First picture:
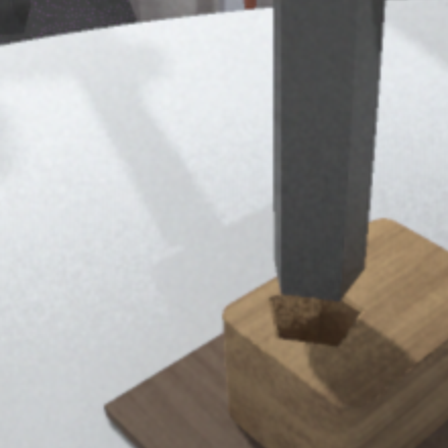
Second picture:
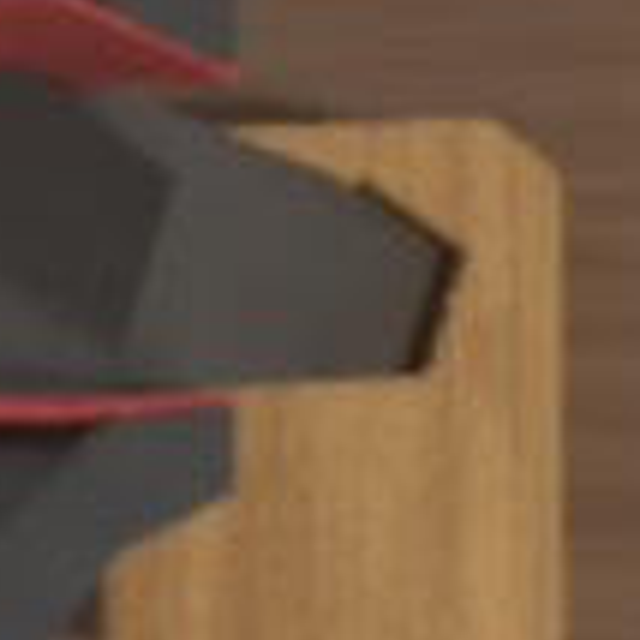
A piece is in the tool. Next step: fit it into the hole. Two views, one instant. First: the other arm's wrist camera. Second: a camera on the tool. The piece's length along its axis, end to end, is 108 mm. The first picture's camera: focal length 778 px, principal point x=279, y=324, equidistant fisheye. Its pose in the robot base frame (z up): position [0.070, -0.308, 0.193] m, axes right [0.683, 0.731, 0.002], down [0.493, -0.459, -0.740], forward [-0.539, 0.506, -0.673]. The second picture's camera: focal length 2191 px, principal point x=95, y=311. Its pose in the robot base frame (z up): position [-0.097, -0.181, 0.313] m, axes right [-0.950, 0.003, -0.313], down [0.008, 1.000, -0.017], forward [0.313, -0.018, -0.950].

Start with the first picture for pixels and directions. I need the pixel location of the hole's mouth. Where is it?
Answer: x=314, y=314
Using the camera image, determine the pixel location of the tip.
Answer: x=316, y=272
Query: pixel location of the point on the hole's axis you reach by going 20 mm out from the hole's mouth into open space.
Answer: x=316, y=257
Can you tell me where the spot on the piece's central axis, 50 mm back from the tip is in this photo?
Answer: x=322, y=105
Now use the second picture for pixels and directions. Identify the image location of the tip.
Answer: x=330, y=285
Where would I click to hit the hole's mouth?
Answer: x=357, y=287
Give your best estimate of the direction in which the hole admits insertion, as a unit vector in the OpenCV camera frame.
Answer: [0.31, 0.02, 0.95]
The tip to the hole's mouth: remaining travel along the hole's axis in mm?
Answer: 15 mm
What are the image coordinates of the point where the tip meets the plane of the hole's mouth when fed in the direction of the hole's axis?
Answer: x=356, y=288
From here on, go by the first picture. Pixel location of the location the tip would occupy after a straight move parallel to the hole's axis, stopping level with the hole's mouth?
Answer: x=315, y=314
